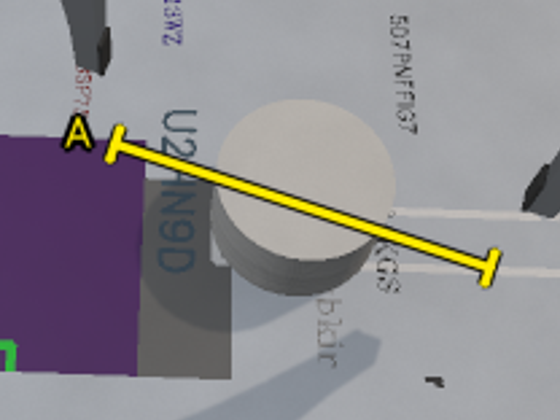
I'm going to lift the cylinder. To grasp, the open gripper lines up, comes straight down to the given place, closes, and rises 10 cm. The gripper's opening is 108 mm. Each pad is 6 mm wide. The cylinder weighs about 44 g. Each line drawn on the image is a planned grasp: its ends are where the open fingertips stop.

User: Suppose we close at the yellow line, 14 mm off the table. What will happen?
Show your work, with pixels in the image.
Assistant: Open fingertips: (115, 144) and (490, 267)
Way in: clear.
The fingers overlap it by 13 mm from their tips.
Width at the pads: 47 mm
Once gripped, the pads press on it head-on.
Weight: about 44 g
Center of mass: (299, 198), 2 mm horizontally from the middle of where it's gripped
The pads can hold that.
Answer: It's held firmly, and lifts cleanly.
